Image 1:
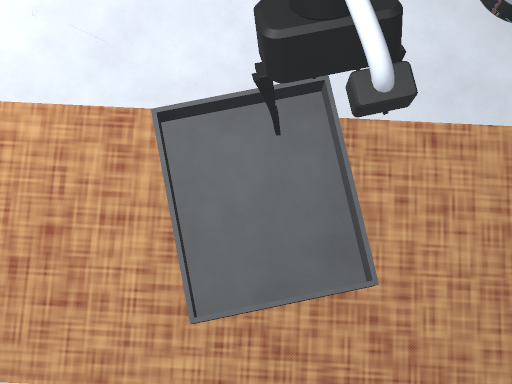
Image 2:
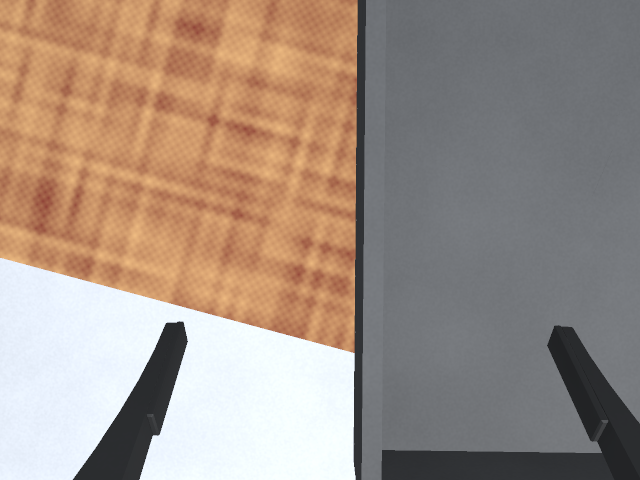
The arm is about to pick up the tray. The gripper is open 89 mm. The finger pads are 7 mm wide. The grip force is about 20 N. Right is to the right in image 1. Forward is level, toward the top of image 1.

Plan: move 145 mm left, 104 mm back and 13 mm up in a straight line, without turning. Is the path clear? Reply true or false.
false
